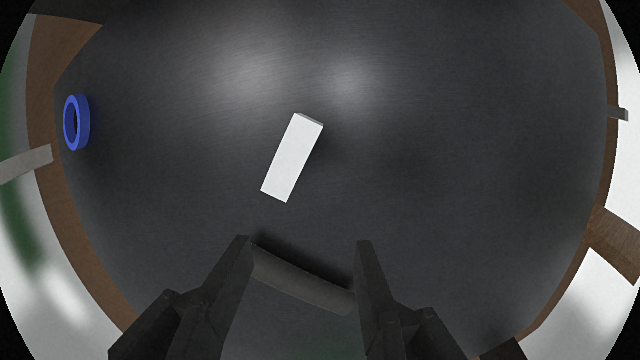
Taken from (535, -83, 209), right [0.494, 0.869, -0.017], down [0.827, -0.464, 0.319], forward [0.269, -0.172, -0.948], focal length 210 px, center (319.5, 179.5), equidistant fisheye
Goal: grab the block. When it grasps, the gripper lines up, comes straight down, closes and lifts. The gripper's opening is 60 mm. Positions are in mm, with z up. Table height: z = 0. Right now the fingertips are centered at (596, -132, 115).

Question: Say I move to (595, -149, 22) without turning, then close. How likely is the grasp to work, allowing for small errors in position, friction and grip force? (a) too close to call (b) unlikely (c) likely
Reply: b
